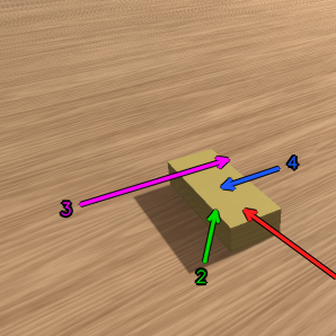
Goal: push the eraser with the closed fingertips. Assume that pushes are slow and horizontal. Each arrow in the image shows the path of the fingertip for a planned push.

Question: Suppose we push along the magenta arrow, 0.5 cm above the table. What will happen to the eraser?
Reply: It slides, and turns clockwise by about 55° (seen from above).
